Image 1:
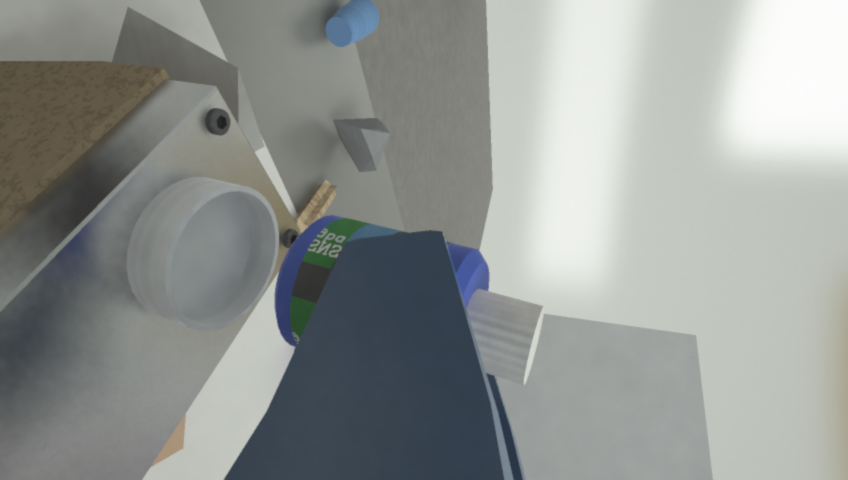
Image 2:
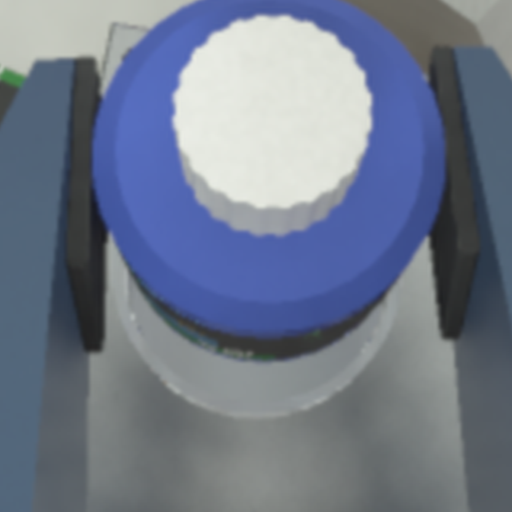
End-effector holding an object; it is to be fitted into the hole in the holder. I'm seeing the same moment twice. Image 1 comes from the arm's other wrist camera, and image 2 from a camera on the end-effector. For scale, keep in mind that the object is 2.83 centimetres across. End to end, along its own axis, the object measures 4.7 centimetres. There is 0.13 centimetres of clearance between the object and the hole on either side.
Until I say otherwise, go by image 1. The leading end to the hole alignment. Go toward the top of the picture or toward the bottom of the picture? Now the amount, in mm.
down, 0.9 mm
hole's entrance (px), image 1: x=230, y=258
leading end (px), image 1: x=312, y=278
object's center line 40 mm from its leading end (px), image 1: x=496, y=334
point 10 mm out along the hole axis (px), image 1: x=265, y=269
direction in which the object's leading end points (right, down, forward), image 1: [-0.91, -0.22, 0.35]
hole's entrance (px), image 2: x=257, y=263
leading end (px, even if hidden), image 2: x=263, y=221
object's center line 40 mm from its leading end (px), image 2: x=271, y=131
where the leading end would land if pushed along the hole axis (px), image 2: x=261, y=254
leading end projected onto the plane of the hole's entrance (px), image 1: x=233, y=255
